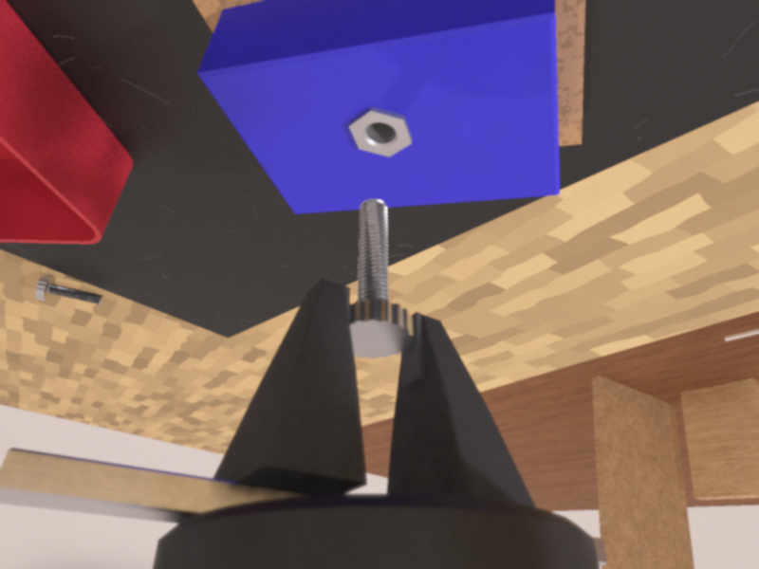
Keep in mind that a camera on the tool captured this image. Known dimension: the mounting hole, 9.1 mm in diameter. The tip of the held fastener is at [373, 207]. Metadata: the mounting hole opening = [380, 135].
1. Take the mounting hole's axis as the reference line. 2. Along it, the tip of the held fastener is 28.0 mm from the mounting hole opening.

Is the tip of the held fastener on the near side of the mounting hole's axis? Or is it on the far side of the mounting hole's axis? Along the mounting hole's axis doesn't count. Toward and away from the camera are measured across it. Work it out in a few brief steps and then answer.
Leading end at [373, 207], mounting hole at [380, 135]
Gap along the axis ≈ 28.0 mm
Pushed straight in, it lands at [385, 132]
Its miss has a component of 3.0 px to the near side
Scale that way ≈ 2.31 px/mm
Offset = 3.0 / 2.31 = 1.3 mm
Final answer: near side
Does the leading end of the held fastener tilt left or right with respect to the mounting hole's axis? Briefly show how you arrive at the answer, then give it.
Leading end at [373, 207]
30 mm back along its center line: [373, 297]
If it were straight, that would be at [357, 302]
The difference has a component of 14.2 px right
At about 3.97 px/mm, that's 14.2 / 3.97 = 3.6 mm
Its back end leans asin(3.6 / 30) = 7° that way, so its leading end points left
Final answer: left
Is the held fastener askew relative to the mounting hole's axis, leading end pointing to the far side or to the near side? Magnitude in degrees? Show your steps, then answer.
If it were straight, the held fastener would be seen about 54° from end-on
It's seen about 48° from end-on
Its back end leans 54 - 48 = 6° to the near side, so its leading end points to the far side
Final answer: 6 deg to the far side
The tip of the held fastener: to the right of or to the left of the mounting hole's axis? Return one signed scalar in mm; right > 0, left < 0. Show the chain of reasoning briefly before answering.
Leading end at [373, 207], mounting hole at [380, 135]
Gap along the axis ≈ 28.0 mm
Pushed straight in, it lands at [385, 132]
Its miss has a component of 4.8 px right
Scale that way ≈ 3.29 px/mm
Offset = 4.8 / 3.29 = 1.5 mm
Final answer: 1.5
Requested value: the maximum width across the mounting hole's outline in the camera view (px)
30
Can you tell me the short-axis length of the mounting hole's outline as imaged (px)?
21
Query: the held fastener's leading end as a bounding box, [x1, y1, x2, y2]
[359, 198, 387, 216]
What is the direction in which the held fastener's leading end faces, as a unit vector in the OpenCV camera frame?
[0.00, -0.83, 0.56]
